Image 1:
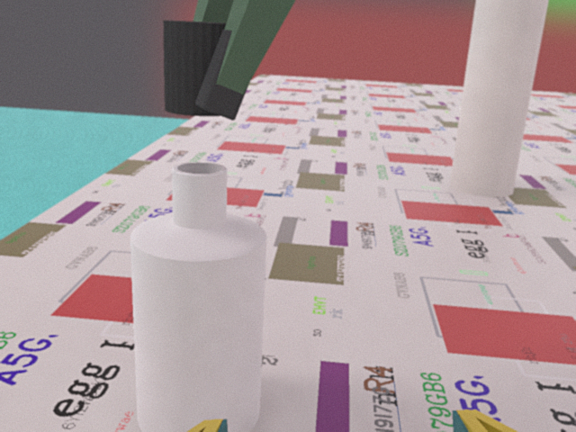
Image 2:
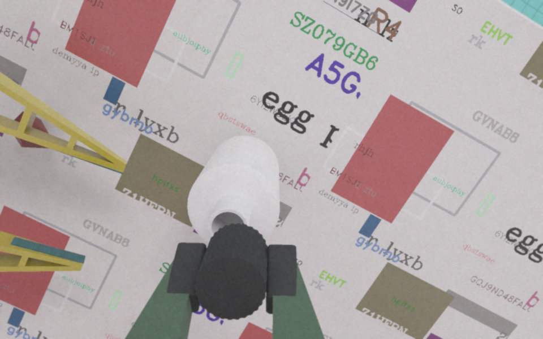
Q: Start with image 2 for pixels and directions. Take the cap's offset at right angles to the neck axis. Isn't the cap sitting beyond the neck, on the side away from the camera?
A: Yes
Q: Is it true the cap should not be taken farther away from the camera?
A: Yes
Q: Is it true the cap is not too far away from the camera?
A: No
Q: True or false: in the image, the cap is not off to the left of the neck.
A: True
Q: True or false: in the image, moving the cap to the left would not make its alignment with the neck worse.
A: True
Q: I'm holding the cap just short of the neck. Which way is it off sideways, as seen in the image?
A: Right.
